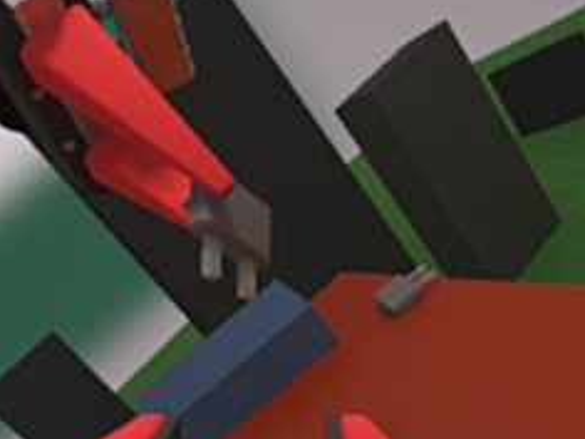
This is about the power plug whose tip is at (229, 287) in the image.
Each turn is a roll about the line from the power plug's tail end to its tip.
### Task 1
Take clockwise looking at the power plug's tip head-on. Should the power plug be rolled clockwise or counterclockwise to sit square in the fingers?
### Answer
clockwise

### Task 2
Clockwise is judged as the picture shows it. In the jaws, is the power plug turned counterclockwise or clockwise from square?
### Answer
counterclockwise

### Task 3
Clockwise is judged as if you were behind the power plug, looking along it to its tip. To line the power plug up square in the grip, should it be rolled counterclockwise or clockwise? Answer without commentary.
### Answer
counterclockwise
